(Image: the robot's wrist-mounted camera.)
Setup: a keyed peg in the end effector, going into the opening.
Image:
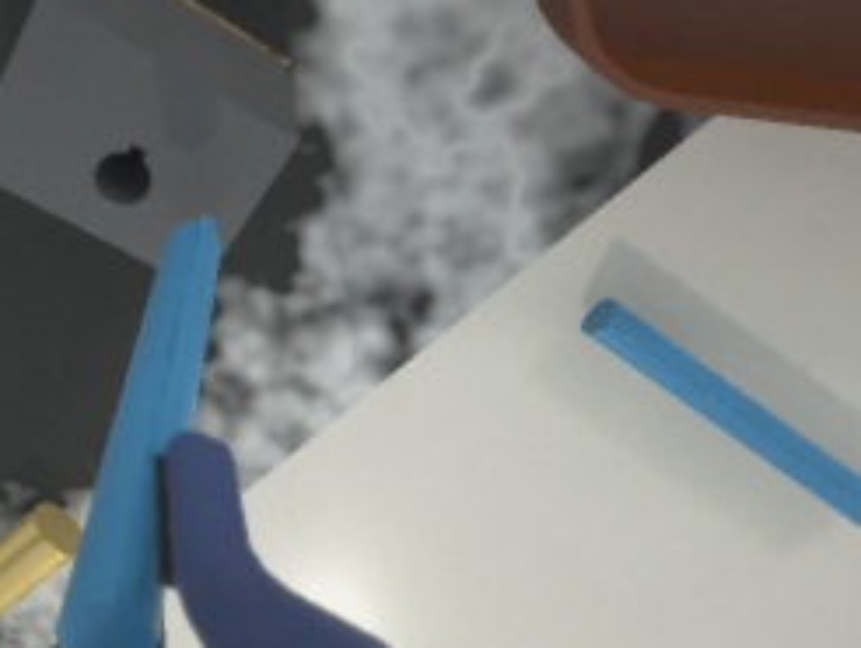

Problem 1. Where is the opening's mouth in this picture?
(122, 179)
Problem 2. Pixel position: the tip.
(193, 247)
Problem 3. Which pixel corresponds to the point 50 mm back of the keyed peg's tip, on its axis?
(156, 413)
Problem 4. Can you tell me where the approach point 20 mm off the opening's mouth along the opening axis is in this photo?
(110, 227)
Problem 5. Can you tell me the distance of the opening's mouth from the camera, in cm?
16.5 cm
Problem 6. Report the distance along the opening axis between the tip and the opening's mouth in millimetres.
12 mm
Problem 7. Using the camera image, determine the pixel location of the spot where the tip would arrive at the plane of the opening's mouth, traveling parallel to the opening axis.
(195, 217)
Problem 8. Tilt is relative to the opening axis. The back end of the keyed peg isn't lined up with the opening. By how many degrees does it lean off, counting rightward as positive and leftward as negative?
-4°
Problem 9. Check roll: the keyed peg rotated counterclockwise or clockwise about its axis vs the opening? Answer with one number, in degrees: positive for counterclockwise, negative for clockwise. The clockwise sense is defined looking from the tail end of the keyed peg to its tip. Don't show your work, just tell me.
4
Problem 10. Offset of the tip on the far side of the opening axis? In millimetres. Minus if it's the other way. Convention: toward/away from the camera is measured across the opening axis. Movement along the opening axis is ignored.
5
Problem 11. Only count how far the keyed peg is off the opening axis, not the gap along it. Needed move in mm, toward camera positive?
5 mm
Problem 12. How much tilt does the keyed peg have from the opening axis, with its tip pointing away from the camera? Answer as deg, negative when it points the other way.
1
